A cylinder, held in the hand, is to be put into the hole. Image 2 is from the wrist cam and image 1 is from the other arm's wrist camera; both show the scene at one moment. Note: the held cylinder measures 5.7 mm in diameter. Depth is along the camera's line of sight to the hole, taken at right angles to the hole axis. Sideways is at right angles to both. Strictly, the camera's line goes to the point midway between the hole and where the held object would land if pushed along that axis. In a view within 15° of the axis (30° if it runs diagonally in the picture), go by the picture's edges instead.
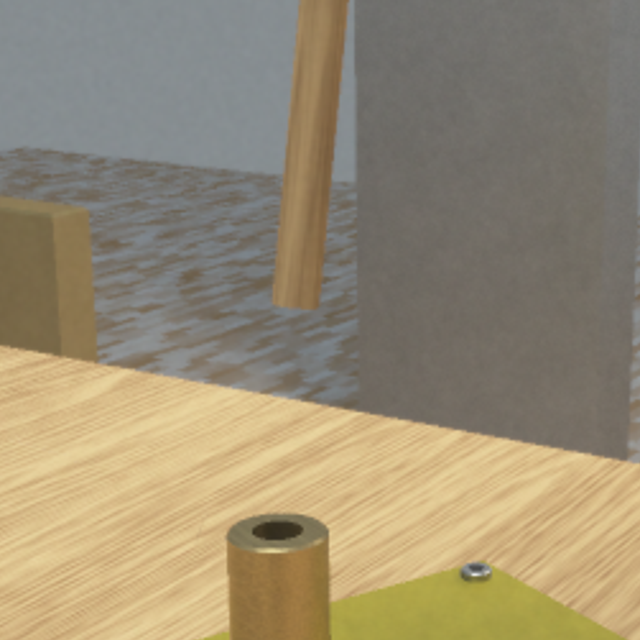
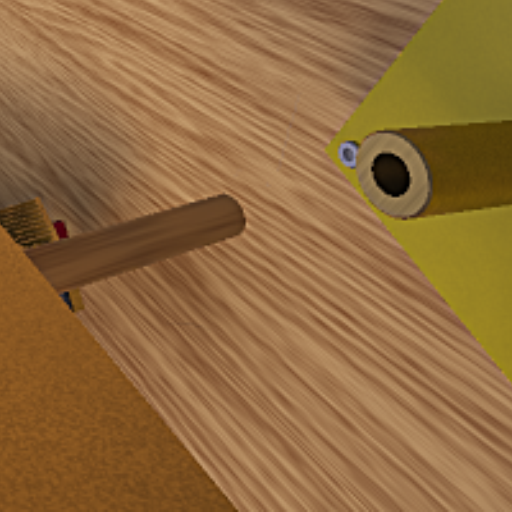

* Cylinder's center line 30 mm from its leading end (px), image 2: (62, 265)
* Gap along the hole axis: 29.9 mm
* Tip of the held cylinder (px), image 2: (228, 215)
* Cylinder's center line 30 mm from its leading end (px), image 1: (319, 50)
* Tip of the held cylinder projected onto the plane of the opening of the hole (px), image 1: (300, 538)
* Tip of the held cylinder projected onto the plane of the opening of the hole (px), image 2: (380, 196)
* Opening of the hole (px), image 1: (277, 530)
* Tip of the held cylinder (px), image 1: (295, 305)
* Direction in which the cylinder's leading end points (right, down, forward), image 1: [-0.12, 0.98, 0.17]
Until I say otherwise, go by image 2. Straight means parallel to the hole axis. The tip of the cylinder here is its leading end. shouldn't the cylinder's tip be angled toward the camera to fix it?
yes
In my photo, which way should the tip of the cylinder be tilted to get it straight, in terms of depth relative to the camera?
Toward the camera
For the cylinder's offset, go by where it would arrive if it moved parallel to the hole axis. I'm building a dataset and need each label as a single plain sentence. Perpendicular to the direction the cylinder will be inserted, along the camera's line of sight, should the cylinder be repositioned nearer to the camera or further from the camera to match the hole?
It should be repositioned nearer to the camera.
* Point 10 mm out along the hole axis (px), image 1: (275, 455)
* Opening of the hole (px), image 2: (390, 174)
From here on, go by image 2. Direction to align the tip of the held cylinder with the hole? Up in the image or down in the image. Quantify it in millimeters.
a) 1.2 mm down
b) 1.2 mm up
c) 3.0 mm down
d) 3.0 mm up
d
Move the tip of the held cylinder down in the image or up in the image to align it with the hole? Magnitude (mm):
Up, 3.0 mm
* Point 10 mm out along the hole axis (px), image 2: (342, 179)
